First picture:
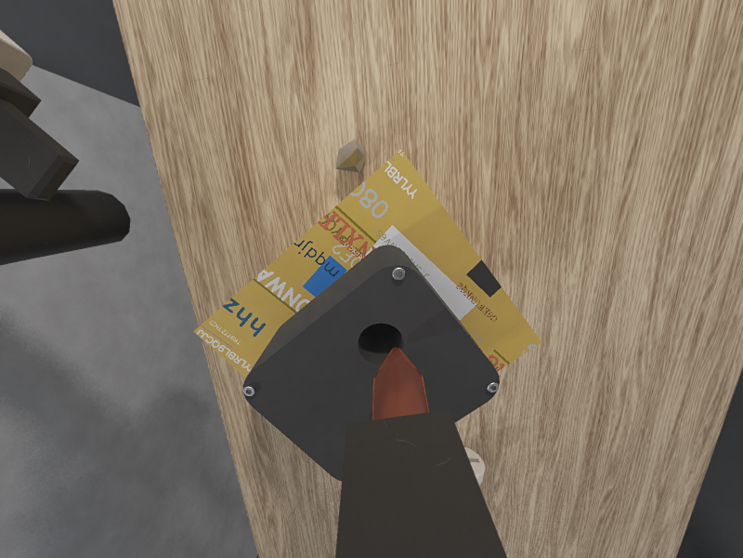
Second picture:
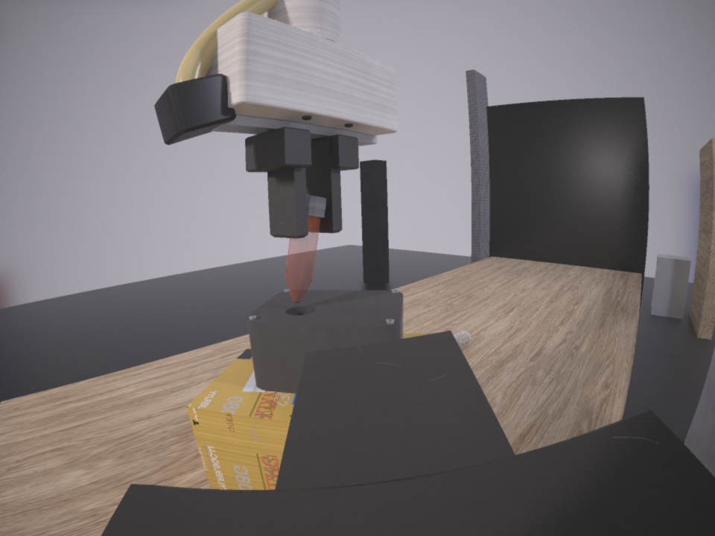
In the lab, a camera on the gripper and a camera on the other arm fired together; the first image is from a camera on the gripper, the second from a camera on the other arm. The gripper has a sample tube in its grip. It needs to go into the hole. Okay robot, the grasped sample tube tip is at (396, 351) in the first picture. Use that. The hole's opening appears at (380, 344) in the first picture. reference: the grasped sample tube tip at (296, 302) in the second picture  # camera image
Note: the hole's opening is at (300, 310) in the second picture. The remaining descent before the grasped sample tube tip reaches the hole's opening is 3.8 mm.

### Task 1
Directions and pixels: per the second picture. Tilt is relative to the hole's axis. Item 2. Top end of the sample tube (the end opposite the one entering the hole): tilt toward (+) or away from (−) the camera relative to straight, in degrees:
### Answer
-3.4°

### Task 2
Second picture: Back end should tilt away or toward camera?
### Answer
toward

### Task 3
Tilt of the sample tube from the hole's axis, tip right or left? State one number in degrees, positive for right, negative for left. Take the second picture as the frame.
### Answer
-10.3

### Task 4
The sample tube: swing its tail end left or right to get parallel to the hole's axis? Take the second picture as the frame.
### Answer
Left

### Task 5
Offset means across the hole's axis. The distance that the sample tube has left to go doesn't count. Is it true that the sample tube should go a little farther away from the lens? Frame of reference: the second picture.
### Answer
No
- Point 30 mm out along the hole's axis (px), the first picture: (386, 398)
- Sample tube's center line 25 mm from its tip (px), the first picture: (400, 409)
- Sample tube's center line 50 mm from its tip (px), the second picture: (306, 219)
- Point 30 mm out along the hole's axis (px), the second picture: (297, 260)
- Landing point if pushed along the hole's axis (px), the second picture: (296, 308)
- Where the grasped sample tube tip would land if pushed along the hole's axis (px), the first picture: (395, 346)

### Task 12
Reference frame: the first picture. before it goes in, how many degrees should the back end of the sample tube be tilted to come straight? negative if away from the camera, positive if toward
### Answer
+10.0°

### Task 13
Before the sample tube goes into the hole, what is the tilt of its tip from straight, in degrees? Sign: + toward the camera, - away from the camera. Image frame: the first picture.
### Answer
+10.0°
